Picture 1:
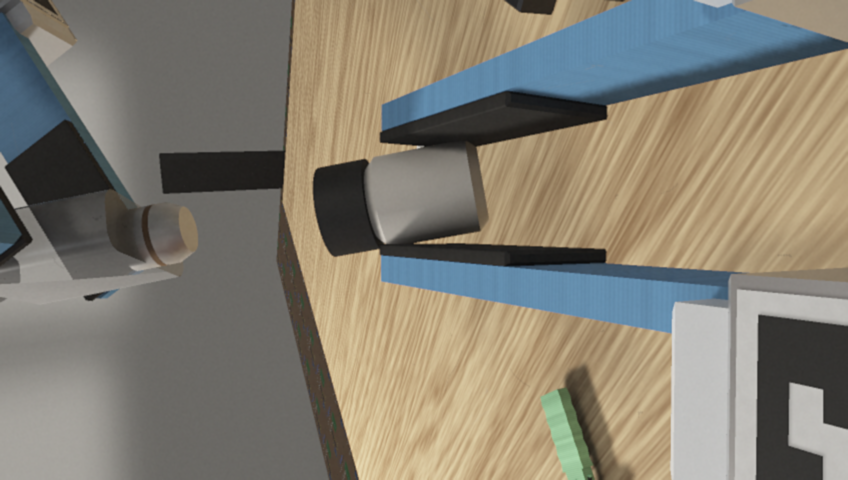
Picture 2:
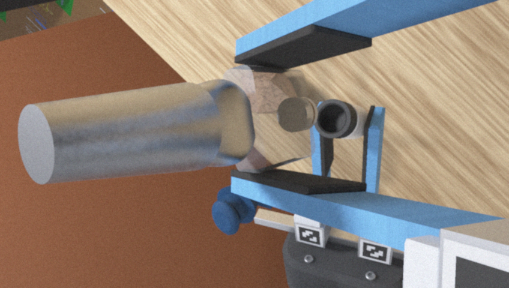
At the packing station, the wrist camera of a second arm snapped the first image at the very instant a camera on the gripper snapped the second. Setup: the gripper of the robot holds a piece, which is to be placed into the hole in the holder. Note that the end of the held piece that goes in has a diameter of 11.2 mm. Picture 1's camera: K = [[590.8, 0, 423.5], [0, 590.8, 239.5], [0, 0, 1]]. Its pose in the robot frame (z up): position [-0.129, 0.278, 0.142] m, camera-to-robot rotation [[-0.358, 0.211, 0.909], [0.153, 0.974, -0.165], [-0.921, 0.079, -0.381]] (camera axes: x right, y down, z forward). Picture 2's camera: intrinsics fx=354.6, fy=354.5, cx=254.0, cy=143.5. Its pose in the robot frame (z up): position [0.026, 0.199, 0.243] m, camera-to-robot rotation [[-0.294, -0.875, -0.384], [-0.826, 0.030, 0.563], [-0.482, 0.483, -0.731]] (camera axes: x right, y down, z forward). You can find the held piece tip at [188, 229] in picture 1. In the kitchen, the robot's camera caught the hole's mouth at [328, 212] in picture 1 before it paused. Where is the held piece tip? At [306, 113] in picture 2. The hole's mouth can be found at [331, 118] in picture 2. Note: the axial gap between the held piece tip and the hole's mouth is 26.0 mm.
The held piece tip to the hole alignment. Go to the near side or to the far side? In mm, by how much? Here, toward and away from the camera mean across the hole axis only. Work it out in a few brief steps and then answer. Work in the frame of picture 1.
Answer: Picture 1: tip at [188, 229], hole at [328, 212]
Picture 2: tip at [306, 113], hole at [331, 118]
Let g be the gap along the axis, d the offset away from picture 1's camera, and s the offset downward in picture 1
s ≈ -1.6 mm
In picture 1 it looks 25.0 mm out along the axis: 0.97 g - 0.26 d = 25.0
In picture 2 it looks -0.3 mm across the axis (down is positive): -1.0 d - 0.02 s = -0.3
Solving: g = 25.9 mm, d = 0.3 mm
So: 0.3 mm to the near side

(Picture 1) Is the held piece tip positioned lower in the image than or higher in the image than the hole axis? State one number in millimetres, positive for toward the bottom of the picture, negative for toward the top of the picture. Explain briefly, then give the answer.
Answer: Tip at [188, 229], hole at [328, 212]
Gap along the axis ≈ 26.0 mm
Pushed straight in, it lands at [326, 203]
Its miss has a component of 8.9 px toward the top of the picture
Scale that way ≈ 5.72 px/mm
Offset = 8.9 / 5.72 = 1.6 mm
So: -1.6

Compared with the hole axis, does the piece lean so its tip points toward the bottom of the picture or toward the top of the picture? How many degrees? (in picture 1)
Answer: 1° up

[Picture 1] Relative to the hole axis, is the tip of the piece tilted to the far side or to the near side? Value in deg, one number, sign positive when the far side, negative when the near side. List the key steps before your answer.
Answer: Tip at [188, 229]
30 mm back along its center line: [23, 262]
If it were straight, that would be at [38, 257]
The difference has a component of 17.2 px to the near side
At about 4.19 px/mm, that's 17.2 / 4.19 = 4.1 mm
Its tail end leans asin(4.1 / 30) = 8° that way, so its tip points to the far side
So: 8

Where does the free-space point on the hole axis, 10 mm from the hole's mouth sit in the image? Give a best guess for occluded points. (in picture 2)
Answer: [321, 116]

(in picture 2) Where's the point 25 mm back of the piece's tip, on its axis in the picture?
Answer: [265, 118]

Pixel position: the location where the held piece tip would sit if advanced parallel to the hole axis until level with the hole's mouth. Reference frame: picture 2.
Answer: [335, 118]
